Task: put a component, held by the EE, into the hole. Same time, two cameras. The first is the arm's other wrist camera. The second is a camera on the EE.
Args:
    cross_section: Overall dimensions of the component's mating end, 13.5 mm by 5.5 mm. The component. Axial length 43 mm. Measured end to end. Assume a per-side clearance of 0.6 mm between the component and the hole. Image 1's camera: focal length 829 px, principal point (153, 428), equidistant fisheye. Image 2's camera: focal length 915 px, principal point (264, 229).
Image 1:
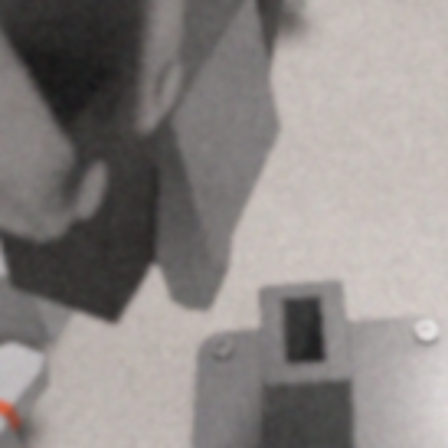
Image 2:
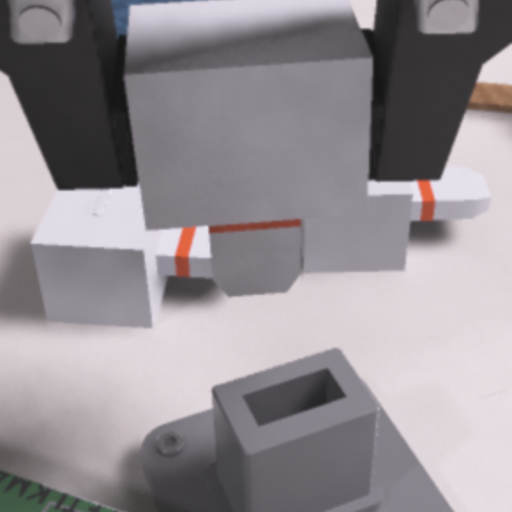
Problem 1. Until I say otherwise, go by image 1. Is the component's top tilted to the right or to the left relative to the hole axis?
left
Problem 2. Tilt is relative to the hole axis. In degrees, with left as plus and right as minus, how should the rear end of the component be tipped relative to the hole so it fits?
-2.2°
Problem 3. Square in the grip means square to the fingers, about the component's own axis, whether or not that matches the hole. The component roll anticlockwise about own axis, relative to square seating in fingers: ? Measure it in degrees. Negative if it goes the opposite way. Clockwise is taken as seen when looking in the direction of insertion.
3.2
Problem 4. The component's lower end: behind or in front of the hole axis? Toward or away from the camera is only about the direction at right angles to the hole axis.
behind
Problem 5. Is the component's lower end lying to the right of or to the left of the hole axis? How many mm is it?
left, 14 mm
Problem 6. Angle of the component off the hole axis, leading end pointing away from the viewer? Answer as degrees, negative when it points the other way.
0.3
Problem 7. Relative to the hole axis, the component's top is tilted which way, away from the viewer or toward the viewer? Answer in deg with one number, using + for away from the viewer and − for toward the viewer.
-0.3
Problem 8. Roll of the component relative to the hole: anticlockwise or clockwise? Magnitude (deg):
clockwise, 18.0°
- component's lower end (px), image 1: (208, 289)
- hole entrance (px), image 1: (303, 329)
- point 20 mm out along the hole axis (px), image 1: (292, 238)
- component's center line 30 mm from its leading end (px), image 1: (161, 134)
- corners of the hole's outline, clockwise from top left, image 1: (281, 298), (321, 295), (326, 361), (284, 365)
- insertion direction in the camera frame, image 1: [0.22, 0.57, 0.79]
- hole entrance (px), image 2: (294, 396)
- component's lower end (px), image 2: (256, 287)
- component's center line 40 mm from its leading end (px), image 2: (244, 53)
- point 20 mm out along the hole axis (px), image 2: (295, 299)
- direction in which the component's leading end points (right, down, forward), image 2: [0.04, 0.81, 0.59]
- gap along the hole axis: 11 mm
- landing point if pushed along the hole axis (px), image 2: (258, 338)
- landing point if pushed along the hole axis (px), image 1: (220, 337)
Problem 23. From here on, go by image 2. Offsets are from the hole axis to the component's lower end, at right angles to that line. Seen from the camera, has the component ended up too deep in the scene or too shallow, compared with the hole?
Too deep
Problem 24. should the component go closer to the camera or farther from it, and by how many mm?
closer to the camera, 13 mm
